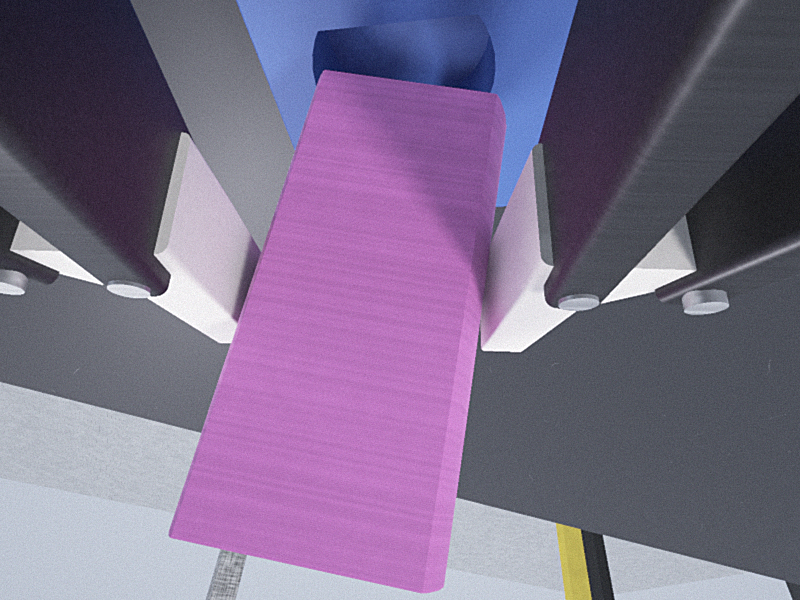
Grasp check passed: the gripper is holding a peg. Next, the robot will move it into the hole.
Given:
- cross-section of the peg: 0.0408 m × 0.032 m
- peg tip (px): (408, 125)
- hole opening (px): (403, 76)
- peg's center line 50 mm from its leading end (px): (357, 348)
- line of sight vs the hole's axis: 33 deg
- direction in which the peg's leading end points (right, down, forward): [0.19, -0.91, 0.36]
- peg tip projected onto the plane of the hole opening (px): (412, 79)
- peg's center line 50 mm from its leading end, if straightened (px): (393, 330)
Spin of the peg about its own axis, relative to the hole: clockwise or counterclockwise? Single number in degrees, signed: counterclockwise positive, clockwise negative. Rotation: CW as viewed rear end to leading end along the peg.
-8
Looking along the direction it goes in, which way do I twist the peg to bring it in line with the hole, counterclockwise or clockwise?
Twist it 8° counterclockwise.
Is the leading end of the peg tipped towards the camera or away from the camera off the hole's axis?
towards
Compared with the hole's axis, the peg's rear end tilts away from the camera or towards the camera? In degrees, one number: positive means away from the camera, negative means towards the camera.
11
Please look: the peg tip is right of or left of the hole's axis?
right
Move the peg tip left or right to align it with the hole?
left
